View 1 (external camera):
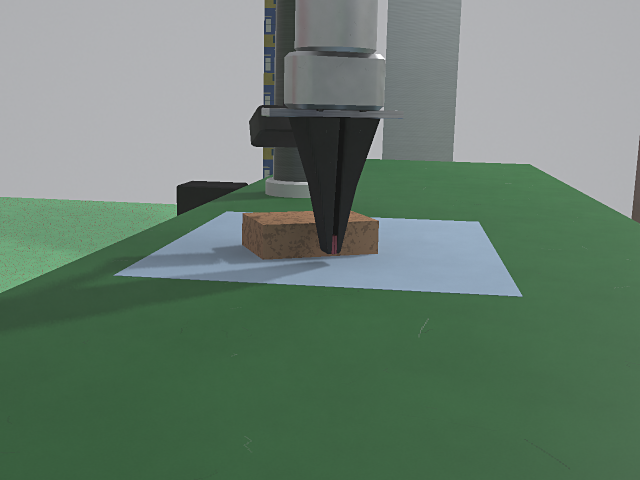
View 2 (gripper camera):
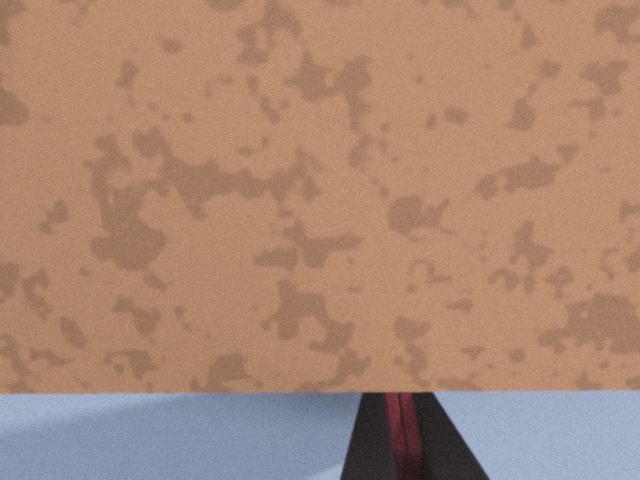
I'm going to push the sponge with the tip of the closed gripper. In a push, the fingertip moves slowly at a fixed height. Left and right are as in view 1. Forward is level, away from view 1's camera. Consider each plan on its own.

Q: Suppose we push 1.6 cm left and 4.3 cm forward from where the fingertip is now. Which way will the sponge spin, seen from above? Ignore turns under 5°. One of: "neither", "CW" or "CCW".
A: neither

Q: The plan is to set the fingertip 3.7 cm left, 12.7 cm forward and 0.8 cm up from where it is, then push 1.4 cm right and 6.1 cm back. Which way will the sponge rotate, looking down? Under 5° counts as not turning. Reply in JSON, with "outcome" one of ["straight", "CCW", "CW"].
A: {"outcome": "straight"}

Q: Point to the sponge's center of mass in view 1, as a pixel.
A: (308, 233)

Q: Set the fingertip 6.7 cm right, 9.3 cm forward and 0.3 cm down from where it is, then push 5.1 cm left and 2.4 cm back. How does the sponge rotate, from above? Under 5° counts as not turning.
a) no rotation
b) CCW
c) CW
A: a

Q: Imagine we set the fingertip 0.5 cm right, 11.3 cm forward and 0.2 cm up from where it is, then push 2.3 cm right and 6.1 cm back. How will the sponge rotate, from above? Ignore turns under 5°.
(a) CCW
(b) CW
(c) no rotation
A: b

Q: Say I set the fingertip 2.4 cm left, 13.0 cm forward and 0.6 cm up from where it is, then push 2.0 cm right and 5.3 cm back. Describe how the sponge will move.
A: It slides, and turns clockwise by about 15° (seen from above).
